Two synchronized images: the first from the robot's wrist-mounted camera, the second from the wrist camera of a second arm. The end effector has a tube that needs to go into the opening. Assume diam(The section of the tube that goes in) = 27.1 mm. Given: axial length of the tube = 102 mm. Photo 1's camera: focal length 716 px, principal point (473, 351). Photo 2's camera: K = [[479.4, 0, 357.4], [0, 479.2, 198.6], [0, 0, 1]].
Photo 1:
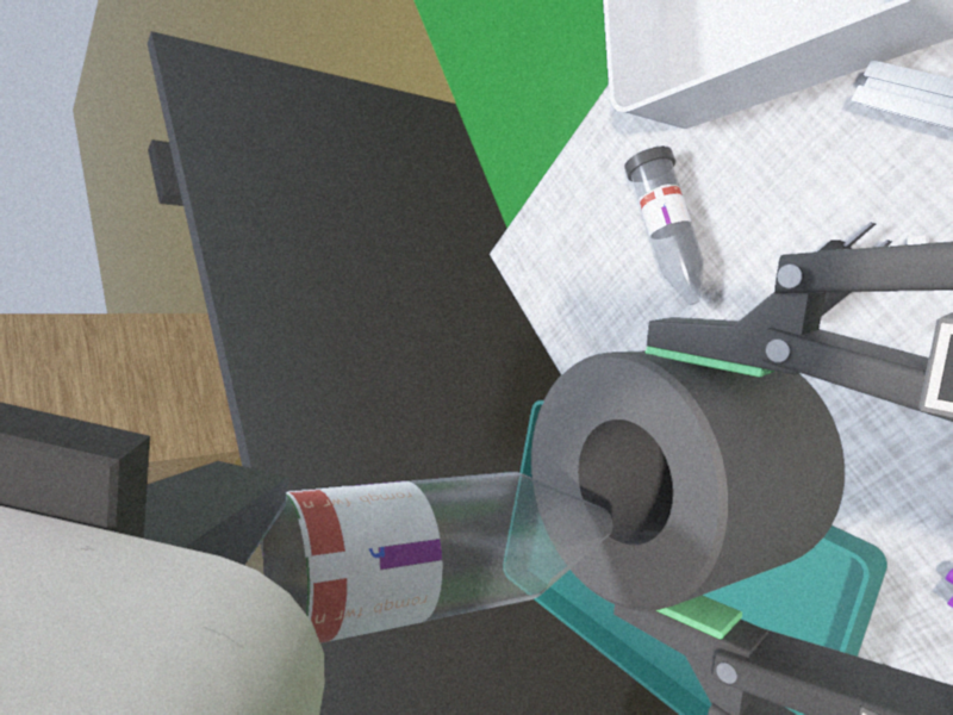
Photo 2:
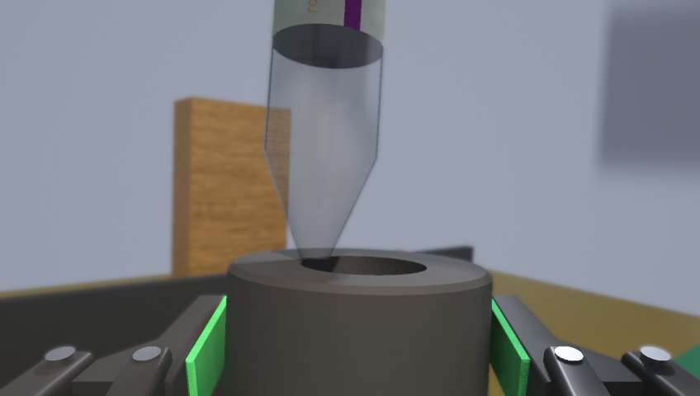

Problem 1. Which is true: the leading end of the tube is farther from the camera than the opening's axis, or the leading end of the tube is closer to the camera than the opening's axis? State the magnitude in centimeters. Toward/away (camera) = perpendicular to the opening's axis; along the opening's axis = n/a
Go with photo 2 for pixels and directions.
Farther, 0.4 cm
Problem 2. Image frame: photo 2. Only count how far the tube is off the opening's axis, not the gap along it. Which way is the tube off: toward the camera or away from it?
Away from the camera, 4 mm.
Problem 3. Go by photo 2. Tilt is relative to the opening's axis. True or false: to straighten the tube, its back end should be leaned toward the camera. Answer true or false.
true
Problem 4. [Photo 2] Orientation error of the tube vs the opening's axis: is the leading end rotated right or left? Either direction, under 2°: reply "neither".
neither
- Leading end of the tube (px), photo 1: (602, 522)
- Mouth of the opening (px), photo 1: (622, 481)
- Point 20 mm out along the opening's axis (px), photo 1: (558, 494)
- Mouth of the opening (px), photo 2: (363, 264)
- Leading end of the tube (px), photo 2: (314, 258)
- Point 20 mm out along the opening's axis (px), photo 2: (366, 176)
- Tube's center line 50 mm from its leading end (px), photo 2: (327, 51)
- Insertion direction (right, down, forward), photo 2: [-0.04, 1.00, 0.01]
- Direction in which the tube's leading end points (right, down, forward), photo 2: [-0.06, 0.99, -0.08]
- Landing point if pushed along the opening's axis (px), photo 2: (314, 260)
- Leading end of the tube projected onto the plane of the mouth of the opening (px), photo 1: (604, 522)
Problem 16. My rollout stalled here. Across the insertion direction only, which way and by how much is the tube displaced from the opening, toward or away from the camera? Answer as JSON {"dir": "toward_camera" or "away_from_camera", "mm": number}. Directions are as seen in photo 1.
{"dir": "away_from_camera", "mm": 9}
